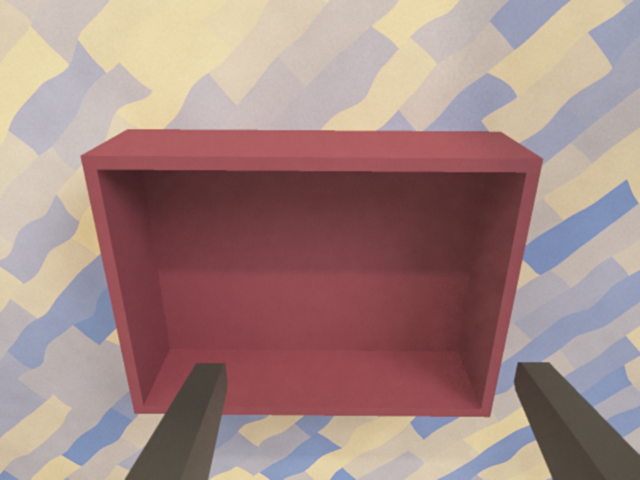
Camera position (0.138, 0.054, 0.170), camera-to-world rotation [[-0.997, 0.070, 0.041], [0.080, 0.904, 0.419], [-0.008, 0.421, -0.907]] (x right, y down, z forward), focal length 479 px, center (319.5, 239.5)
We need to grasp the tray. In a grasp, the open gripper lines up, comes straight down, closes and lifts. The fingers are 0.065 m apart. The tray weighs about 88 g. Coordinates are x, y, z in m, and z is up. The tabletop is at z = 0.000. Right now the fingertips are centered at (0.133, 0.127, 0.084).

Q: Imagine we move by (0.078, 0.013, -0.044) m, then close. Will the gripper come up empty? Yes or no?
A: Yes

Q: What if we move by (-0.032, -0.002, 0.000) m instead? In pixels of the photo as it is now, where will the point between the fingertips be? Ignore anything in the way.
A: (516, 356)

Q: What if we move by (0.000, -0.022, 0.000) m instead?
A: (366, 288)

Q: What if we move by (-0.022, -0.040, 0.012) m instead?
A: (500, 224)

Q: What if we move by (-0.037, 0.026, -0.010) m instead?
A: (511, 417)

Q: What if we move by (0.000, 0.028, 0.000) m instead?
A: (374, 460)

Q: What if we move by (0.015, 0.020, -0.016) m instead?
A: (313, 392)

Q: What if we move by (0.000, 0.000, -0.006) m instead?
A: (368, 355)
